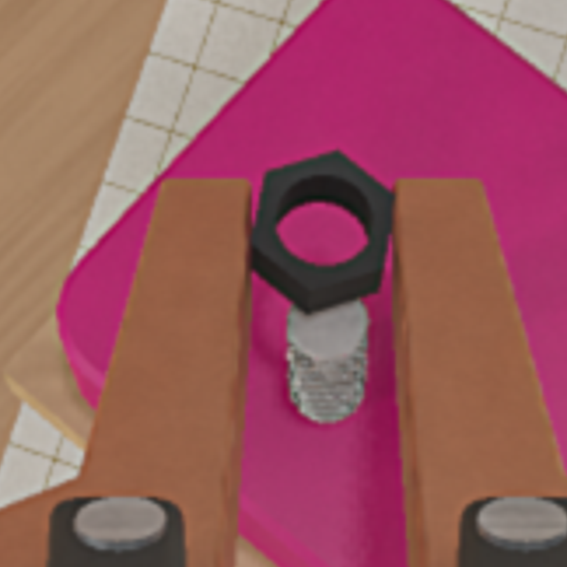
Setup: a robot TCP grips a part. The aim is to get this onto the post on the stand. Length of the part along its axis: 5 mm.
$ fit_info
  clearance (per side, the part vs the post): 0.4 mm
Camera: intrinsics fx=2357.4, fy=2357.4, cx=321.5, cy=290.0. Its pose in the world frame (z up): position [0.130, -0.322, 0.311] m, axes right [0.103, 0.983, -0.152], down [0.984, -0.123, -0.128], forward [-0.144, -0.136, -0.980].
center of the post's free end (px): (327, 320)
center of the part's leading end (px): (320, 246)
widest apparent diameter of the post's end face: 80 px
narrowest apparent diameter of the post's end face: 76 px
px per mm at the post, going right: 13.9
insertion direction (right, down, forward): [0.00, 0.30, 0.95]

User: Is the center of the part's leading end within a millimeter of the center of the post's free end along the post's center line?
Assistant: yes
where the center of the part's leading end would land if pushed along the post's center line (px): (320, 249)

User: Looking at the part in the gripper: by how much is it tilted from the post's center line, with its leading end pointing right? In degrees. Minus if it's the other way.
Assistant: -3.3

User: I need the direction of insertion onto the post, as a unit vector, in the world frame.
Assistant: [0.16, -0.17, -0.97]

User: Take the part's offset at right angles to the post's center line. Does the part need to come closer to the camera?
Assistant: Yes.

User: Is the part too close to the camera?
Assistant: No.

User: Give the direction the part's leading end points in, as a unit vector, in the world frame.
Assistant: [0.22, -0.23, -0.95]

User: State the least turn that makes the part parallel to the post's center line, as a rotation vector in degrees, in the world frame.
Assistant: [4, 3, 0]
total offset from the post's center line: 5.4 mm
